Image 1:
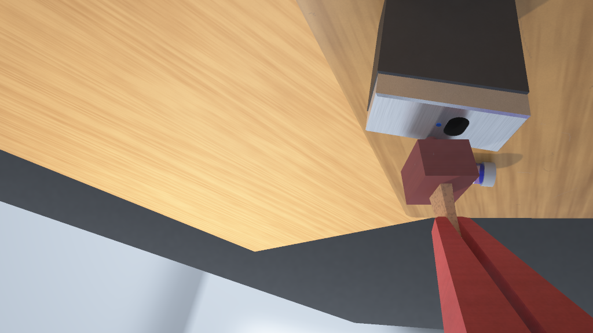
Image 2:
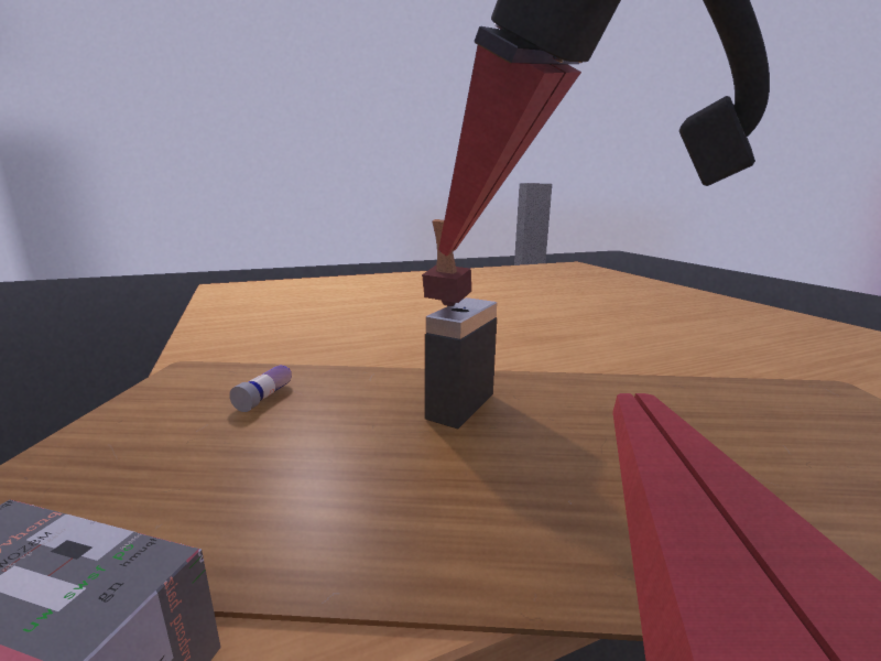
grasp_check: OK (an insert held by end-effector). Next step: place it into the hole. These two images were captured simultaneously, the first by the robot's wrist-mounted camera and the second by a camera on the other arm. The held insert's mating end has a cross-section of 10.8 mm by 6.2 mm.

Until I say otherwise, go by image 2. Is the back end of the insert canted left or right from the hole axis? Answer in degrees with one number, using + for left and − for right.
4.7
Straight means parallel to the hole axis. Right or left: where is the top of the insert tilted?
left
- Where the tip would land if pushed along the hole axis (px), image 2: (449, 305)
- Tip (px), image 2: (449, 304)
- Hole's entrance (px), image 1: (455, 127)
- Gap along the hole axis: 1 mm
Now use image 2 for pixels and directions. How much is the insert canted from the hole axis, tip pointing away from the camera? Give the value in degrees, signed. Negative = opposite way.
10.8
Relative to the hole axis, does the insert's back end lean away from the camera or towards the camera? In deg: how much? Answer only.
10.8 degrees towards
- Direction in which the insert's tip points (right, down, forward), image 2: [0.08, 0.88, 0.48]
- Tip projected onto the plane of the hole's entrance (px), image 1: (428, 140)
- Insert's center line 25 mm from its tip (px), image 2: (446, 270)
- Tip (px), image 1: (428, 142)
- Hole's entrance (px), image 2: (460, 310)
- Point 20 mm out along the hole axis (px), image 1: (456, 169)
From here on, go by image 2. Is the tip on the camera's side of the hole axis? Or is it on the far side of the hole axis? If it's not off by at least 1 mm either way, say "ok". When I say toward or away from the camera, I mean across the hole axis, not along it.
Far side
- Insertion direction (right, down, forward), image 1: [0.20, -0.85, 0.48]
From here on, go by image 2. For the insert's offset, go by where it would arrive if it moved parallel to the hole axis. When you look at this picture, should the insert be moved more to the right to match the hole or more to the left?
right
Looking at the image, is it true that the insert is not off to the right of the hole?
Yes
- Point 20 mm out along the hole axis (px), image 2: (460, 280)
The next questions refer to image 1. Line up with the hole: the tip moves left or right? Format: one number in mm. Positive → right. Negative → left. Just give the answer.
11
